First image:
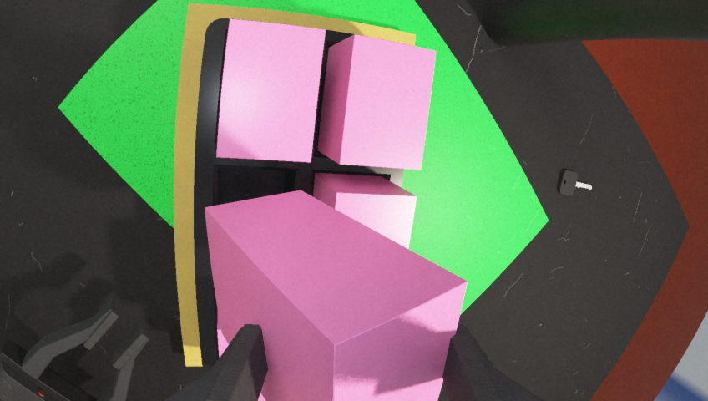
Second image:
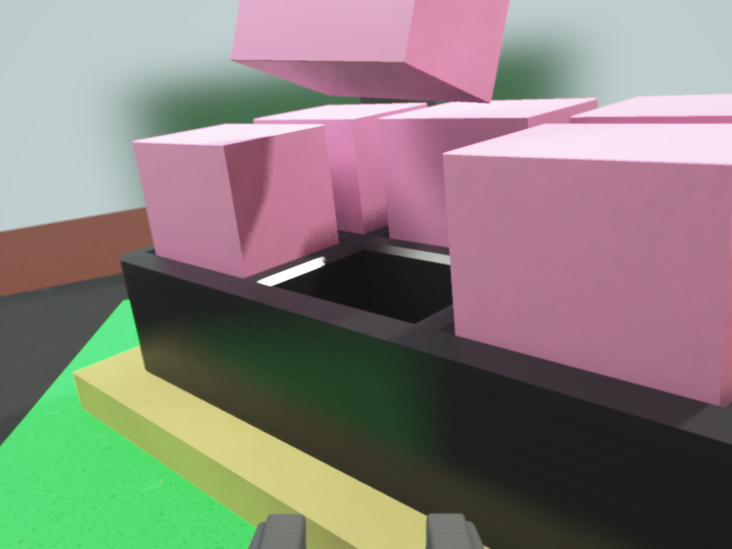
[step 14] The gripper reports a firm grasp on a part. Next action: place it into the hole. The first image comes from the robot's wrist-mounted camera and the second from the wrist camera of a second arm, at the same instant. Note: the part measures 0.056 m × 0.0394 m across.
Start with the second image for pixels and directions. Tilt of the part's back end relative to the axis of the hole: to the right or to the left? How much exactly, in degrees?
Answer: Right, 16°

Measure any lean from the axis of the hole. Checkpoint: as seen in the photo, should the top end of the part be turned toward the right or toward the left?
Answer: left

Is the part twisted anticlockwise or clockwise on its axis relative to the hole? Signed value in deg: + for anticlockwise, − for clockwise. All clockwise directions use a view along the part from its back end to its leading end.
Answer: 6

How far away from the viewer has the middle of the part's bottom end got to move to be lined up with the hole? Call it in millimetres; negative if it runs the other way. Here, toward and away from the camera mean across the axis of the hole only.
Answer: 0.5

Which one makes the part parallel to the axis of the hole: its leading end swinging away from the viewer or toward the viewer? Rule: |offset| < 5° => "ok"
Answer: Away

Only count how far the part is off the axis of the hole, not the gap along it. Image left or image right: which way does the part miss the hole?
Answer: Image left

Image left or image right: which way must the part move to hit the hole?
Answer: Image right

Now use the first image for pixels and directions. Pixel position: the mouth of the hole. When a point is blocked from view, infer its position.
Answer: [254, 223]

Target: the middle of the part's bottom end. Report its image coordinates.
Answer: [258, 264]

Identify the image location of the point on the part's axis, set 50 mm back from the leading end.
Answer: [327, 333]

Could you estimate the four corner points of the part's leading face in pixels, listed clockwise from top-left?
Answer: [204, 207], [300, 190], [302, 306], [221, 332]

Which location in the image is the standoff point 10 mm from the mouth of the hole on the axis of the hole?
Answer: [255, 229]

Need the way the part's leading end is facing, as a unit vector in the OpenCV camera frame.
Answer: [-0.60, -0.29, 0.74]

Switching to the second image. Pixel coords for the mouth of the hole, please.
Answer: [384, 275]

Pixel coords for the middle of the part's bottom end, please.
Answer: [359, 82]

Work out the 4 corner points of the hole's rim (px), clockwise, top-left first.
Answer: [265, 280], [364, 243], [511, 269], [413, 319]

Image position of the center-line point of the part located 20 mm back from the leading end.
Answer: [372, 3]

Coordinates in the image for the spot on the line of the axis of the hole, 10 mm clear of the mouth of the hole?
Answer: [381, 241]

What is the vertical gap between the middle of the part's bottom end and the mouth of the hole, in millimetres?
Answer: 53.4 mm

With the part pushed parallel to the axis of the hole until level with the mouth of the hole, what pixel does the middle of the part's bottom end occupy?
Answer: [380, 276]

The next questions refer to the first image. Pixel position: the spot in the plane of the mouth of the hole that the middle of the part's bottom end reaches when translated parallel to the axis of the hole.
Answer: [251, 222]
